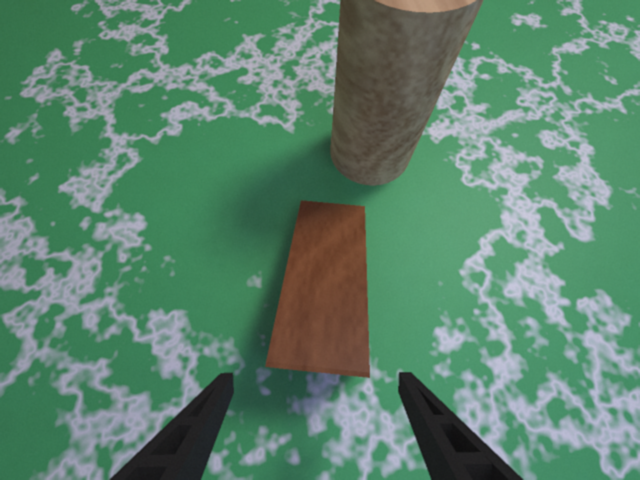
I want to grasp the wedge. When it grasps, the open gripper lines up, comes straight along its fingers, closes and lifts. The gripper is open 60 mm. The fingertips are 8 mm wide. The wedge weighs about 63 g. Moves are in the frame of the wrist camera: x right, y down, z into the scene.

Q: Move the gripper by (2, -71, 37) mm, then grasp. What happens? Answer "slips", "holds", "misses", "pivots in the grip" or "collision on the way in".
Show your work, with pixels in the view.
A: Open fingertips: (258, 200) and (383, 200)
Their height above the table: 50 mm
Way in: clear.
Between the pads: nothing. They close 37 mm to the side of it.
Answer: misses
